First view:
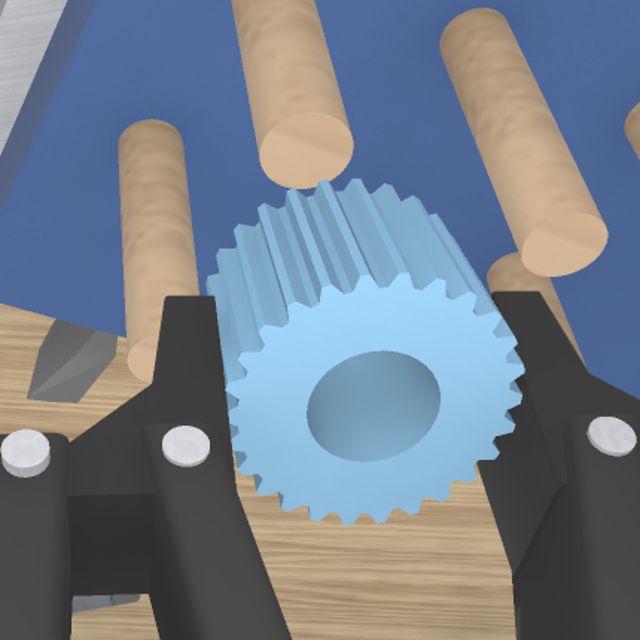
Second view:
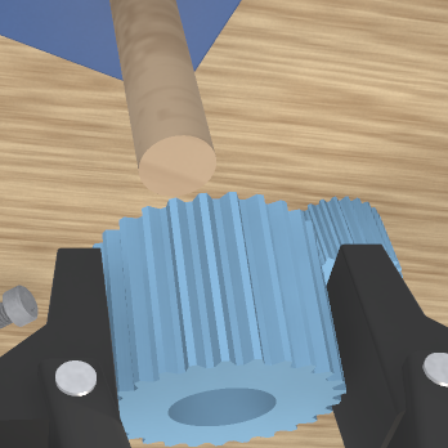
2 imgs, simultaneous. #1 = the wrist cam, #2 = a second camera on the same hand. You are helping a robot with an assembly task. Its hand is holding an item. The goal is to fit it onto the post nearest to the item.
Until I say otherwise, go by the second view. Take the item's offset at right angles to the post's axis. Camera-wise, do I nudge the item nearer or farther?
farther

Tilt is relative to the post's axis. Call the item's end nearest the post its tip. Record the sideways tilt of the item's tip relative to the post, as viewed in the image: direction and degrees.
Right, 4°

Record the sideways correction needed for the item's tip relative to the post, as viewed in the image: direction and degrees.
Left, 4°

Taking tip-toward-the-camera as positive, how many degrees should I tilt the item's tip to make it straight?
-15 degrees

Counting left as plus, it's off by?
-1 mm
